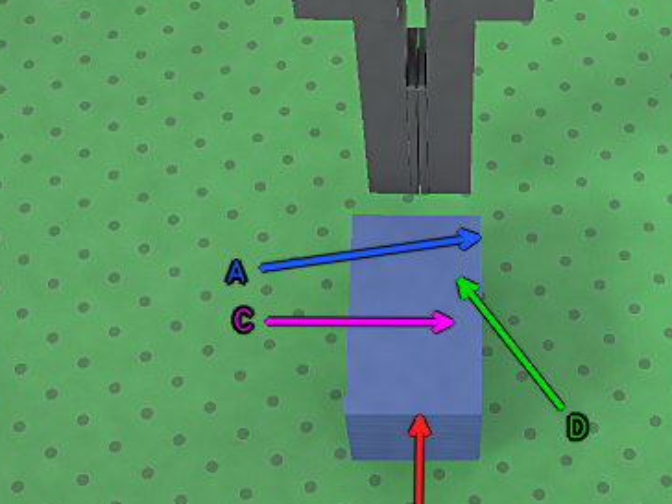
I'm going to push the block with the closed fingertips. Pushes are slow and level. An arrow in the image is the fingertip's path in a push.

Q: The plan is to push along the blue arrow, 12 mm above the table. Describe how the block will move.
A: It slides, and turns clockwise by about 55° (seen from above).
